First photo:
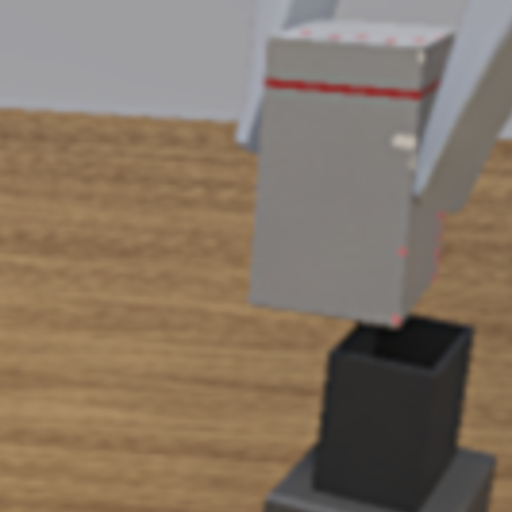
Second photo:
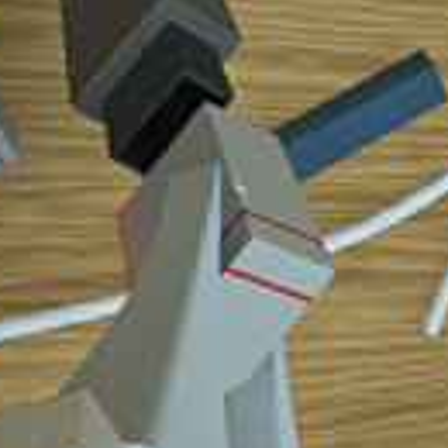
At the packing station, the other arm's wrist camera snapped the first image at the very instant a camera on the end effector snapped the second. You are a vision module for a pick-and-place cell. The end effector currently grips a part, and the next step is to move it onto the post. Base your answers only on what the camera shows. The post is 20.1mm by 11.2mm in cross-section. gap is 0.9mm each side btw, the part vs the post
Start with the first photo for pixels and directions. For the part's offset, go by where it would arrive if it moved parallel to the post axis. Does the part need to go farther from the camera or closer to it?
Closer to the camera, by 4.9 mm.
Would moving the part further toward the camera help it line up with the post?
Yes
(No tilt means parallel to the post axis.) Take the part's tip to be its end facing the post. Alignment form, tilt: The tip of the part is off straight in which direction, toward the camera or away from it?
The tip is off straight by 2° toward the camera.
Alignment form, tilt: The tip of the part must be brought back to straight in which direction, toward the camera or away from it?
The tip must be brought back 2° away from the camera.
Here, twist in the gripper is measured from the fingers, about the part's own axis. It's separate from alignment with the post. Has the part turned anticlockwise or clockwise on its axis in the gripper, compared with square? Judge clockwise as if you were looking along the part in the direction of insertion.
Anticlockwise
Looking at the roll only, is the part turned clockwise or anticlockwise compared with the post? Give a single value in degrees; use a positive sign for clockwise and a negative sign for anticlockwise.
-3
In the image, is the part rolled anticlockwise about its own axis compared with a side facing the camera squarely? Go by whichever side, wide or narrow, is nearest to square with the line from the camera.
No
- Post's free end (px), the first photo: (404, 338)
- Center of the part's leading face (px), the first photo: (347, 291)
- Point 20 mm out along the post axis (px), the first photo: (428, 160)
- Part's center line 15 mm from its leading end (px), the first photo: (357, 160)
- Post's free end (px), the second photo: (172, 127)
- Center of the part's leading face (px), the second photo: (197, 173)
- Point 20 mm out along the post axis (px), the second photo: (195, 211)
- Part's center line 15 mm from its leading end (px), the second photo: (218, 241)
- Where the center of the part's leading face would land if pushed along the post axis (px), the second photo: (194, 161)
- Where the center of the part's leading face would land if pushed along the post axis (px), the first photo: (343, 316)
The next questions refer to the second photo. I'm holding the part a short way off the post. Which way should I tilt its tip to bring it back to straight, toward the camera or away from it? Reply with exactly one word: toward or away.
away
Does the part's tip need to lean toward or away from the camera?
It needs to lean away from the camera.
